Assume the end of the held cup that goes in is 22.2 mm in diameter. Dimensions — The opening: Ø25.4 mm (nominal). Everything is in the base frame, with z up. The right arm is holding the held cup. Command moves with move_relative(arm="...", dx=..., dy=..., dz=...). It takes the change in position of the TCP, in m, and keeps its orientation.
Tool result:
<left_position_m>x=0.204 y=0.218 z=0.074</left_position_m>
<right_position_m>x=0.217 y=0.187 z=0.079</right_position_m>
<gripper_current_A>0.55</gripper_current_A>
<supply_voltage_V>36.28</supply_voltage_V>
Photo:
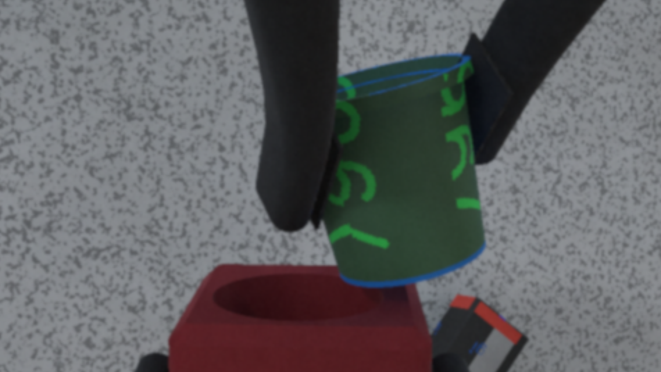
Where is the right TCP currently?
x=0.217 y=0.187 z=0.079

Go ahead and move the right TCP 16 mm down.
move_relative(arm="right", dx=0.000, dy=0.000, dz=-0.016)
